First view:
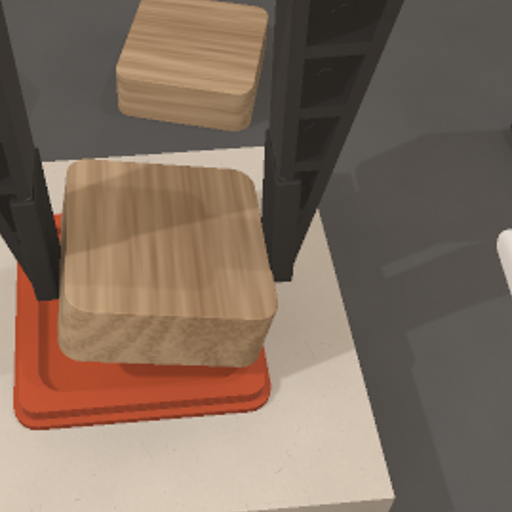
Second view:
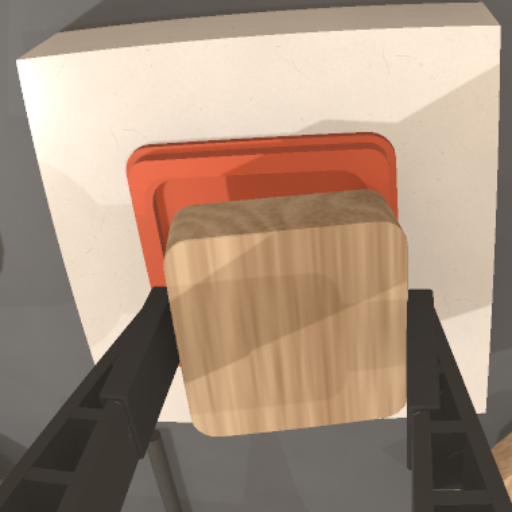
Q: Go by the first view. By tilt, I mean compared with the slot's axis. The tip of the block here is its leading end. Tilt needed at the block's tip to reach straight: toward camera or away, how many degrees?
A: Away, 5°
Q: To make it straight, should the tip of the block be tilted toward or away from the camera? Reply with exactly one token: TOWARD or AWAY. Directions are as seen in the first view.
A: AWAY
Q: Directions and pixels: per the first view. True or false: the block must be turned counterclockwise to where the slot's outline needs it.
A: True
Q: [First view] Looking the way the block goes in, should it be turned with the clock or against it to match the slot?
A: Against it
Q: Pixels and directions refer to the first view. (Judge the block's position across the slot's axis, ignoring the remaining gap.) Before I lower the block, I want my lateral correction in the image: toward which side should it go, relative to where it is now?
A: The left.
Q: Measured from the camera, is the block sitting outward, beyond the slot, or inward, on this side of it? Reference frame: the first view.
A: Inward
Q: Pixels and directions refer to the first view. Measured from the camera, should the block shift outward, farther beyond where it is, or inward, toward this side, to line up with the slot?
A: Outward
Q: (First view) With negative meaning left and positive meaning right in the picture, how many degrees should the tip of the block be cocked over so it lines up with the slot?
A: 10°
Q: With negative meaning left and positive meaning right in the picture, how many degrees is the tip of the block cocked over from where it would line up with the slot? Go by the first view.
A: -10°
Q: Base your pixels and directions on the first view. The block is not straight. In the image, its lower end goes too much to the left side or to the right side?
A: left
